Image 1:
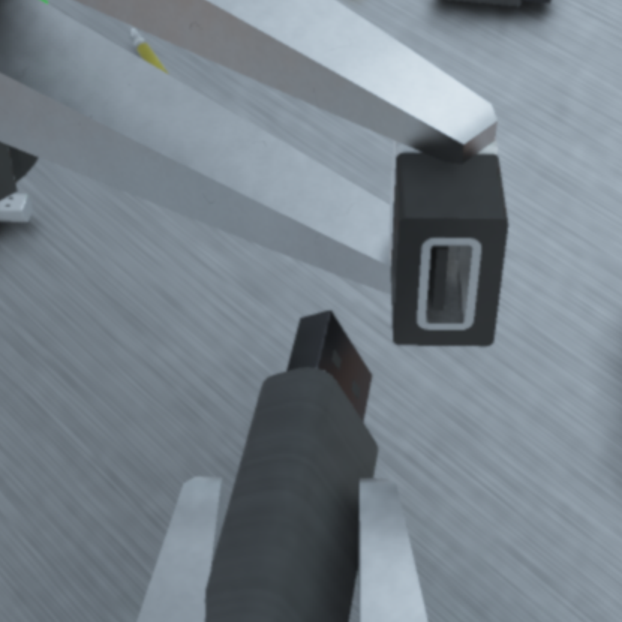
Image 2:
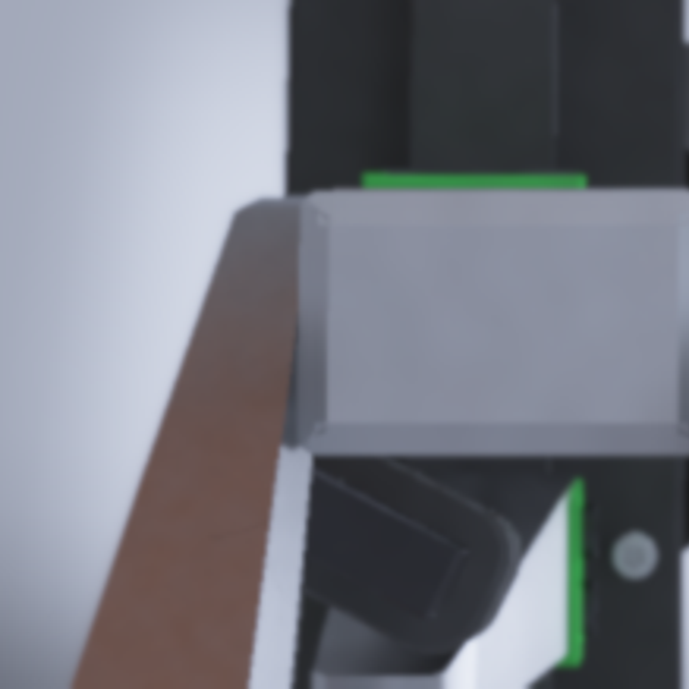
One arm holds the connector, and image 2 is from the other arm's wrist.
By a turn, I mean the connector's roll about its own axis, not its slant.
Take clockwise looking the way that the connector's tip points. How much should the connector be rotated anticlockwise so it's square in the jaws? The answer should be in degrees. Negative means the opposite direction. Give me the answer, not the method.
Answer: -27
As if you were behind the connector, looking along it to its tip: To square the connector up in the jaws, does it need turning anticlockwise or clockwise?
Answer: clockwise
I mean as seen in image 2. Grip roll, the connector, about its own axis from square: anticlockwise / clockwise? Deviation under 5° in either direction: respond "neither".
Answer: clockwise
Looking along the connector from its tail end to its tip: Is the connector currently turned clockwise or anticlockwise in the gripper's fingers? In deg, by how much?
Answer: 27° anticlockwise
